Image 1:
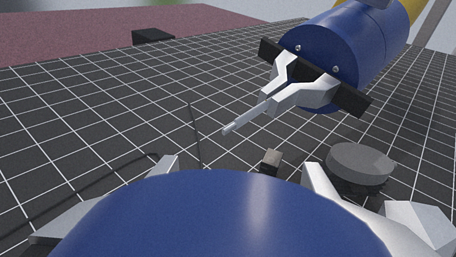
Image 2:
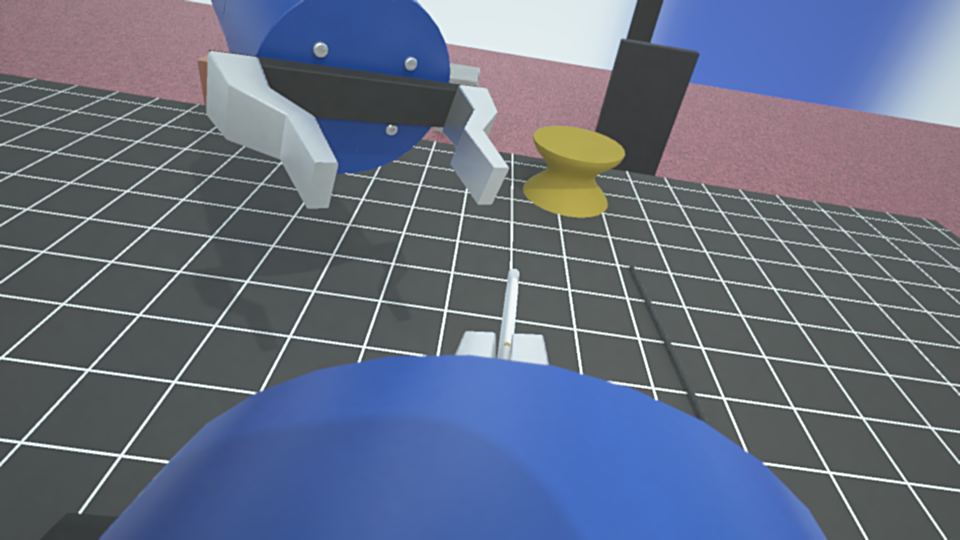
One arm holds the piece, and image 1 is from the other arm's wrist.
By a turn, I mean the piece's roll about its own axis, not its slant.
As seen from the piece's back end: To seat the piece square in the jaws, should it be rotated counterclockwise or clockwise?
Counterclockwise
